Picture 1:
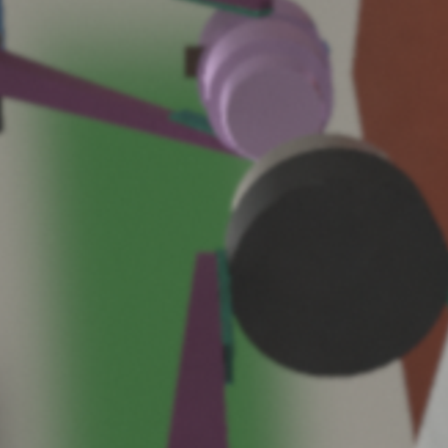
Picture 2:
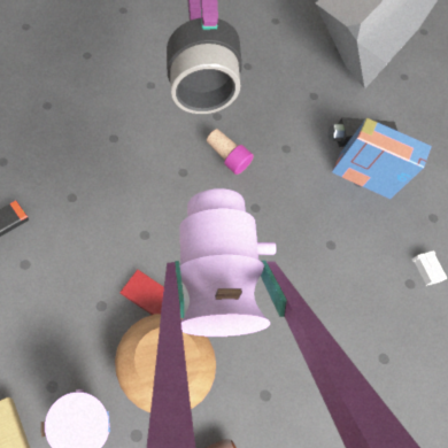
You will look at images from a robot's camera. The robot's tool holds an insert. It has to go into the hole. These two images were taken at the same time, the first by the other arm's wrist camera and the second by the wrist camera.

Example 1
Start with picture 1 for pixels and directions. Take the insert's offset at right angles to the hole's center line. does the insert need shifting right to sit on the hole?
yes
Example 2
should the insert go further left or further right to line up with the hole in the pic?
further right
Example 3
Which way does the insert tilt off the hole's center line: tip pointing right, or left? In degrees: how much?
0°
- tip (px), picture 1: x=274, y=115
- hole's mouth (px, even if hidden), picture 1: x=321, y=217
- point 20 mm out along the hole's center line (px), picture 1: x=308, y=174
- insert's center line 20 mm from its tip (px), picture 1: x=267, y=88
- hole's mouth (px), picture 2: x=205, y=91
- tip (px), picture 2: x=215, y=202
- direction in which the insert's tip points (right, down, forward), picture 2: [-0.01, -0.94, 0.34]
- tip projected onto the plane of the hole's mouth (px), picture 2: x=208, y=85
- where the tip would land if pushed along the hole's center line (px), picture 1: x=299, y=222
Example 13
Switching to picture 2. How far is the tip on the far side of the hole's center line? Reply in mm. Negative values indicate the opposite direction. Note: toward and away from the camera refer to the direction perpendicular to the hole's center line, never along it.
-3
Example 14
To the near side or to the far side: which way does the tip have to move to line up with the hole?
far side
